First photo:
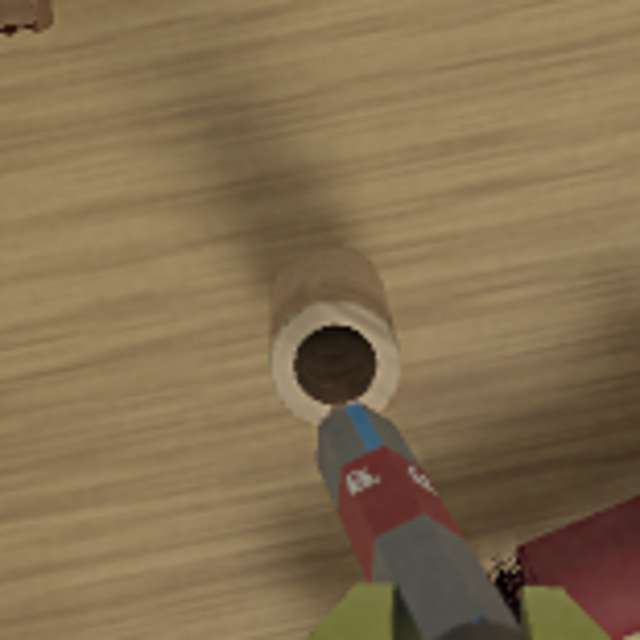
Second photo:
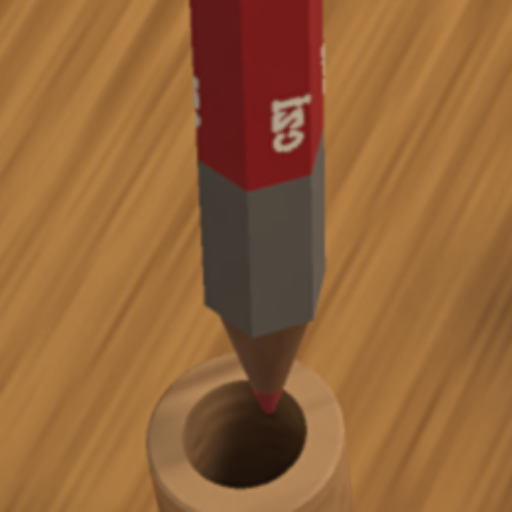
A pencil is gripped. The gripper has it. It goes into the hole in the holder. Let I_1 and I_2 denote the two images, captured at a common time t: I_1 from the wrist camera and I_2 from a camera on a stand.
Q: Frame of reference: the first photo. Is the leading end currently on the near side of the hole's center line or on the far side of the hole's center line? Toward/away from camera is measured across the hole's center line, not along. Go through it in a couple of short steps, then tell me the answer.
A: The first photo: leading end at (336, 406), hole at (335, 365)
The second photo: leading end at (268, 408), hole at (244, 433)
Let g be the gap along the axis, d the offset away from the first photo's camera, and s the offset to the right in the first photo
s ≈ -0.5 mm
In the first photo it looks 5.5 mm out along the axis: 0.26 g + 0.97 d = 5.5
In the second photo it looks 1.8 mm out along the axis: 0.52 g - 0.54 d + 0.66 s = 1.8
Solving: g = 7.8 mm, d = 3.6 mm
Answer: far side
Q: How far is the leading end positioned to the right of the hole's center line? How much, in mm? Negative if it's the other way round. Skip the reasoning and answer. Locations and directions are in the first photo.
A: -0.5
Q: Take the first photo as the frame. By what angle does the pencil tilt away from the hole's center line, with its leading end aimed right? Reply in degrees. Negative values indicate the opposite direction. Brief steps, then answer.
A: Leading end at (336, 406)
50 mm back along its center line: (401, 532)
If it were straight, that would be at (349, 536)
The difference has a component of 53.0 px right
At about 9.37 px/mm, that's 53.0 / 9.37 = 5.7 mm
Its rear end leans asin(5.7 / 50) = 7° that way, so its leading end points left
Answer: -7
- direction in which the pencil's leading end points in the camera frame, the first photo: [-0.18, -0.20, 0.96]
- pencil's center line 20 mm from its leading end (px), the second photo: (264, 264)
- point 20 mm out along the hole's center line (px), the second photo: (224, 313)
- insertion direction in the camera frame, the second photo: [0.04, 0.67, 0.74]
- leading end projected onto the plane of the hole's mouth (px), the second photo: (275, 453)
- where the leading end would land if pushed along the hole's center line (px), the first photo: (334, 390)
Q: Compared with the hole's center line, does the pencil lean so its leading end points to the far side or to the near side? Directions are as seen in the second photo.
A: near side
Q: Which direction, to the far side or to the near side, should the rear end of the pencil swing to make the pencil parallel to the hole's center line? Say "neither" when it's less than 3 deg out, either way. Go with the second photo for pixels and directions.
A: near side
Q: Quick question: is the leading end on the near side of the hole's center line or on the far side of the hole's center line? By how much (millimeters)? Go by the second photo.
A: 2.6 mm to the near side
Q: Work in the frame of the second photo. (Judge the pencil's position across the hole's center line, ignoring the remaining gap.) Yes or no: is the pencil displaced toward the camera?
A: Yes
